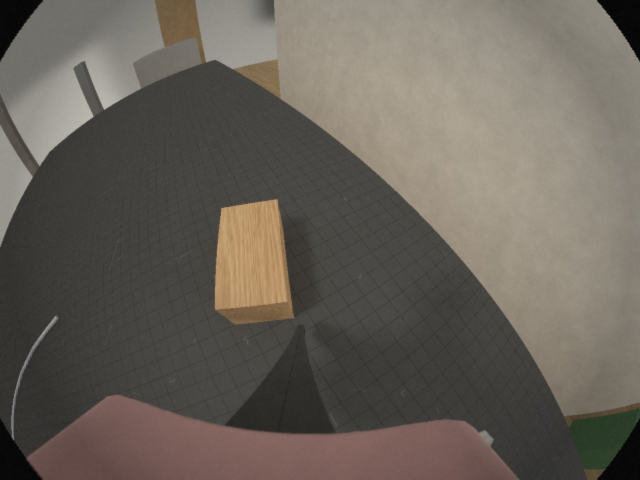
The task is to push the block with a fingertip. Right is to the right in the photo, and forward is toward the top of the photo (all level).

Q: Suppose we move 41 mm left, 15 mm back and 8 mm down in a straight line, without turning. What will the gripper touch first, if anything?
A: Nothing
